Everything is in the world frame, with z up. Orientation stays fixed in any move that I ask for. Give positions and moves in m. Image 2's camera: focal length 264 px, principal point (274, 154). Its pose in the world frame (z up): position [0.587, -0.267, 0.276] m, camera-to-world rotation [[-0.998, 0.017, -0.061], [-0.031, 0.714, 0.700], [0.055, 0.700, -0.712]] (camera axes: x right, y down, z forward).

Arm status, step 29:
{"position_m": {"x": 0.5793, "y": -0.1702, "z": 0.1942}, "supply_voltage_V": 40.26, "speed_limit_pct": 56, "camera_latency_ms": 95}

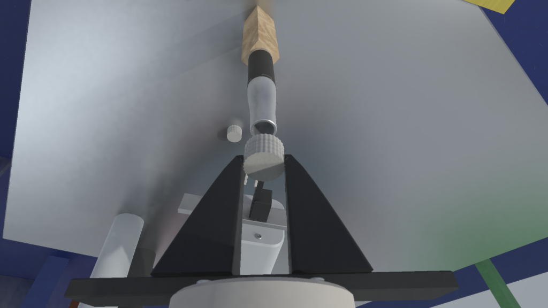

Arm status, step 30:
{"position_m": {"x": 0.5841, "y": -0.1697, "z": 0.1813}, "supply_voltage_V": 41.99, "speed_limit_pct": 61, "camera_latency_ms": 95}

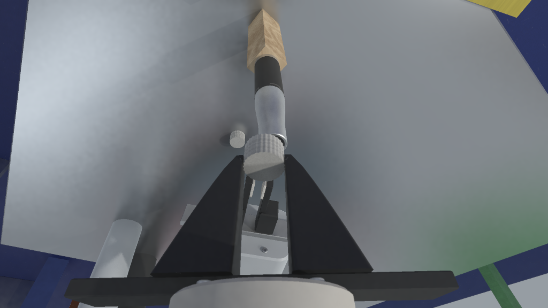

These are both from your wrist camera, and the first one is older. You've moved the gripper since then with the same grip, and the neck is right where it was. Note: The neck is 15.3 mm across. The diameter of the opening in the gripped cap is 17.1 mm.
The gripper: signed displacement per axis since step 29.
{"x": 0.0048, "y": 0.0005, "z": -0.0129}

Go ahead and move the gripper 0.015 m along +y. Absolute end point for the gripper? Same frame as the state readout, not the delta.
{"x": 0.5841, "y": -0.1547, "z": 0.1813}
